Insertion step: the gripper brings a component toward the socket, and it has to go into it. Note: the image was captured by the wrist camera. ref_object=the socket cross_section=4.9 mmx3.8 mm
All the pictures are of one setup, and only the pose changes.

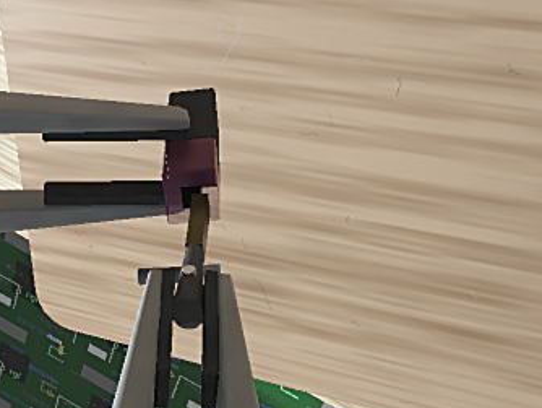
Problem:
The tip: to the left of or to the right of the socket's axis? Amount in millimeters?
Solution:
right, 2.1 mm
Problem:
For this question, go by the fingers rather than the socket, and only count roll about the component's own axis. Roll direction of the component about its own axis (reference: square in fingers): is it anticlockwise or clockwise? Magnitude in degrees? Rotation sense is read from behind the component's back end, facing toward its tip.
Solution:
anticlockwise, 10 degrees
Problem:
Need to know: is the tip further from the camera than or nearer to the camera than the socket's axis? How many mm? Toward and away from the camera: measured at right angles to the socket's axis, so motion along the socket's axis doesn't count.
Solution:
nearer, 0.2 mm
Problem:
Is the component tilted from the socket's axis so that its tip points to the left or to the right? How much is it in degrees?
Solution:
right, 3 degrees
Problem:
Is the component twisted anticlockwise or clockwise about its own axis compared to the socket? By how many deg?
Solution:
0 degrees
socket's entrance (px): [191, 197]
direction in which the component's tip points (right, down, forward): [0.13, -0.65, 0.75]

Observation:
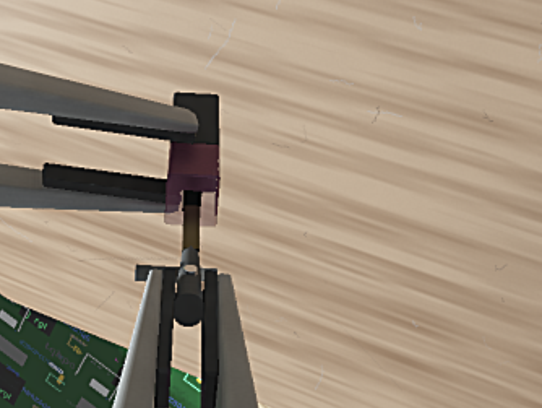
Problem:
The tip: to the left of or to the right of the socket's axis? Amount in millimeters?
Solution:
0.0 mm
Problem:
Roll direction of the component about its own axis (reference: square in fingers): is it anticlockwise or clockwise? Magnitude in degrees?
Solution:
0 degrees
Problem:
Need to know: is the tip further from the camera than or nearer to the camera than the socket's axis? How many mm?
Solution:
0.0 mm
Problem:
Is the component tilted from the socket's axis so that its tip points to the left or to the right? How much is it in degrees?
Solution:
0 degrees
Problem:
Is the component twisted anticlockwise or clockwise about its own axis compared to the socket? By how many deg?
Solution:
0 degrees
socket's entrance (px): [191, 201]
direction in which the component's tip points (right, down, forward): [0.08, -0.56, 0.82]

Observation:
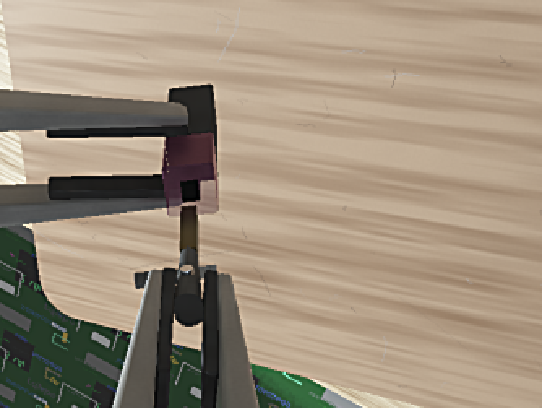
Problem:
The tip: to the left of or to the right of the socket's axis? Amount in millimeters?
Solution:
right, 0.1 mm
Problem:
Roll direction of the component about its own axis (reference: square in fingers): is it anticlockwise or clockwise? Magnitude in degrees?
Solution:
anticlockwise, 10 degrees
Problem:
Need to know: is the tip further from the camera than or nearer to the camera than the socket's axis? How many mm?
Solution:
0.0 mm
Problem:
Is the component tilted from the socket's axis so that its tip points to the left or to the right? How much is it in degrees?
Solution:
left, 1 degree
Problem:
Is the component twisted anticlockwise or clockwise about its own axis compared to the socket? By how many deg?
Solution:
0 degrees
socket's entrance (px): [190, 191]
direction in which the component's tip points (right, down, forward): [0.07, -0.56, 0.83]

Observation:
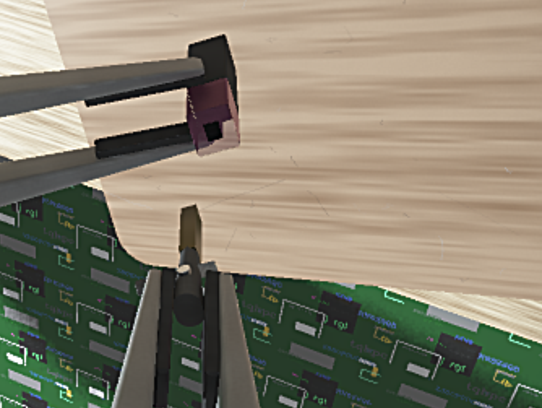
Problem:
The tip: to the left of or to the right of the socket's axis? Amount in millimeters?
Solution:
left, 4.7 mm
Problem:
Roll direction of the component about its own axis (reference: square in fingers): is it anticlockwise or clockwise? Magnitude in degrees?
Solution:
anticlockwise, 20 degrees
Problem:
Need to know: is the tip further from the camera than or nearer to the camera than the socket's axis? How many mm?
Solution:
nearer, 7.0 mm
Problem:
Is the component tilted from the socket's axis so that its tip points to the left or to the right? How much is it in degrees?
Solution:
0 degrees
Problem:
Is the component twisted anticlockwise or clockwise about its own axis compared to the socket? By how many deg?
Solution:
0 degrees
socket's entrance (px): [213, 131]
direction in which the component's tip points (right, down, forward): [0.08, -0.56, 0.82]
